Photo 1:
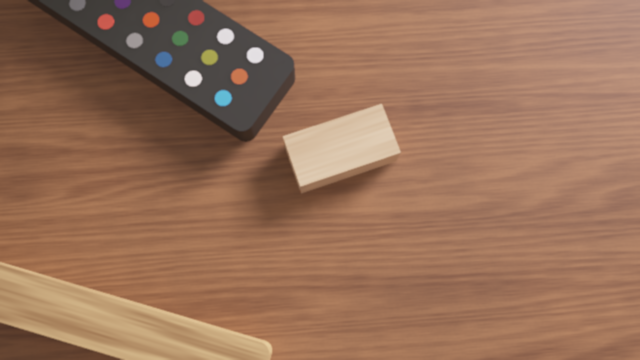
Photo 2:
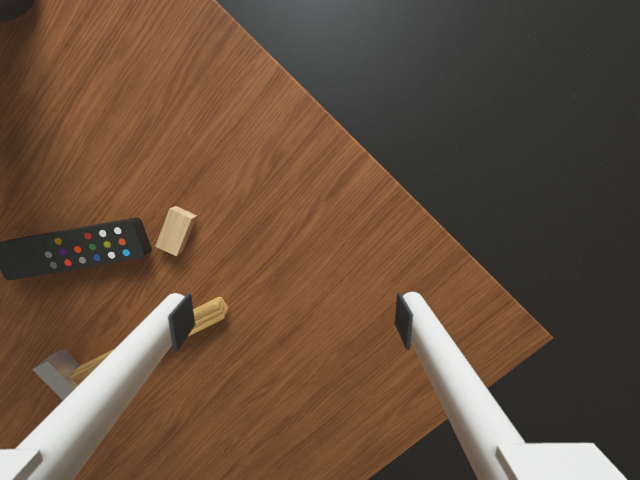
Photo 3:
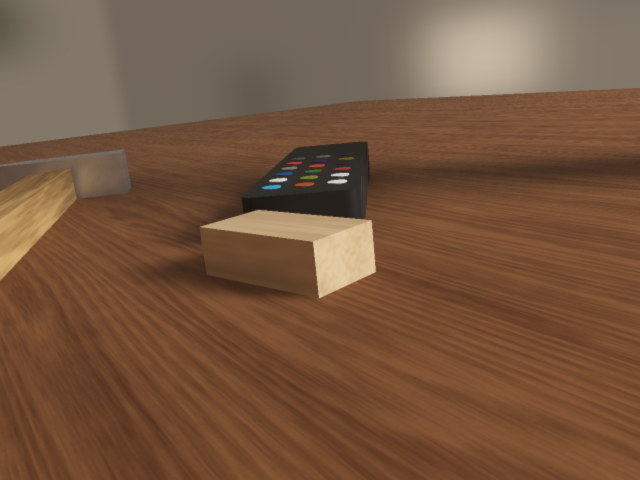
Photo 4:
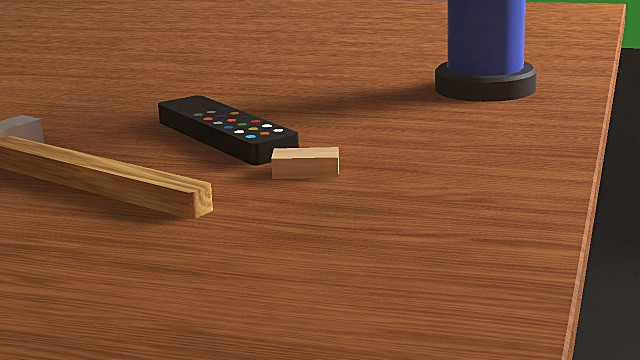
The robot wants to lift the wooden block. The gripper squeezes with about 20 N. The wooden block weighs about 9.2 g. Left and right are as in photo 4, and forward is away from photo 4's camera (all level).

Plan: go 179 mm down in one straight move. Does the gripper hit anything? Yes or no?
No
